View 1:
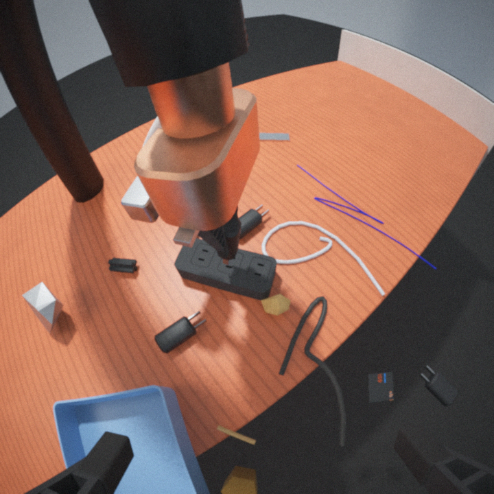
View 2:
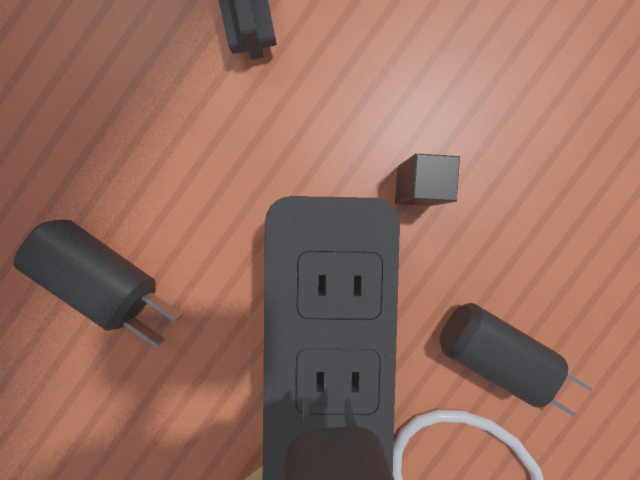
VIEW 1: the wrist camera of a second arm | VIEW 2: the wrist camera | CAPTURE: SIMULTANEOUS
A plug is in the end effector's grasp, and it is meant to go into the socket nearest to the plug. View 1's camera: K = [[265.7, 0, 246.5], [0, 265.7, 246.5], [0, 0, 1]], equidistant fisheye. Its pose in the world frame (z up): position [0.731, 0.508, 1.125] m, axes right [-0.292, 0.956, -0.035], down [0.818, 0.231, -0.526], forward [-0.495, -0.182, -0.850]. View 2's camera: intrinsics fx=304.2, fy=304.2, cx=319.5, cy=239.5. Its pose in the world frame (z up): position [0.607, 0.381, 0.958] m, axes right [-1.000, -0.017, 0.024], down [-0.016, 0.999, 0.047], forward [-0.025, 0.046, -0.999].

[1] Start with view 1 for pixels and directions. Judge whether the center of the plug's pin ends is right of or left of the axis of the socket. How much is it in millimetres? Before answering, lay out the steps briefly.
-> Tip at [227, 259], socket at [230, 262]
Gap along the axis ≈ 16.0 mm
Pushed straight in, it lands at [229, 265]
Its miss has a component of 2.2 px left
Scale that way ≈ 0.85 px/mm
Offset = 2.2 / 0.85 = 2.6 mm
Final answer: left, 2.6 mm

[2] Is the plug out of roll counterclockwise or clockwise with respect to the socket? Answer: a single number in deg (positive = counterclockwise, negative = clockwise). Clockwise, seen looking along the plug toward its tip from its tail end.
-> +1

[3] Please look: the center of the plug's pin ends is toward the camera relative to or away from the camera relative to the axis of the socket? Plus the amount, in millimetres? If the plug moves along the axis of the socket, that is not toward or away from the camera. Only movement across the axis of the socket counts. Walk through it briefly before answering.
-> View 1: tip at [227, 259], socket at [230, 262]
View 2: tip at [326, 407], socket at [337, 382]
Let g be the gap along the axis, d the offset away from view 1's camera, and s the offset to the right in view 1
s ≈ -2.6 mm
In view 1 it looks 4.1 mm out along the axis: 0.48 g + 0.87 d + 0.01 s = 4.1
In view 2 it looks 6.5 mm out along the axis: 0.47 g - 0.28 d + 0.84 s = 6.5
Solving: g = 16.0 mm, d = -4.1 mm
Final answer: toward, 4.1 mm

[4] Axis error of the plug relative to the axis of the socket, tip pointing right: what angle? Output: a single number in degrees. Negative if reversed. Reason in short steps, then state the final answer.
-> Tip at [227, 259]
50 mm back along its center line: [229, 232]
If it were straight, that would be at [222, 233]
The difference has a component of 6.9 px right
At about 1.04 px/mm, that's 6.9 / 1.04 = 6.6 mm
Its tail end leans asin(6.6 / 50) = 8° that way, so its tip points left
Final answer: -8
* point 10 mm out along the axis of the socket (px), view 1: [229, 258]
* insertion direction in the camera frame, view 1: [0.03, 0.53, 0.85]
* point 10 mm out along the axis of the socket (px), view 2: [340, 397]
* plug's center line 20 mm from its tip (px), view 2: [334, 465]
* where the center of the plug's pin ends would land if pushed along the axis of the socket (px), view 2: [324, 381]
